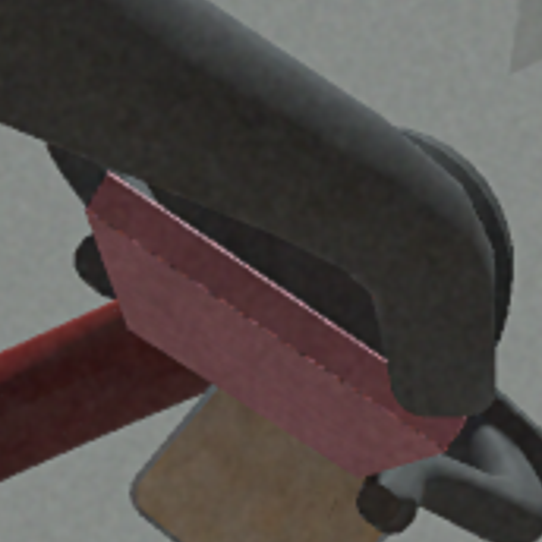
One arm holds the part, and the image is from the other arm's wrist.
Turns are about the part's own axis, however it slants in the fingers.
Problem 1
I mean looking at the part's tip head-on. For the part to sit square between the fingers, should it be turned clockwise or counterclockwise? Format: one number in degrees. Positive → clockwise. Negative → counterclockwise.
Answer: 8

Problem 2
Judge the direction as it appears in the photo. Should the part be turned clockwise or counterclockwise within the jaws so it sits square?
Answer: Clockwise

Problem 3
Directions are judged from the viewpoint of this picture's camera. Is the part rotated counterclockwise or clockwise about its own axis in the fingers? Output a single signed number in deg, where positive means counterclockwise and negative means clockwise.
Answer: 8

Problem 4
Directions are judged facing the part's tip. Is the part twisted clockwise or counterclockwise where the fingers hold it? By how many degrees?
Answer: Counterclockwise, 8 degrees
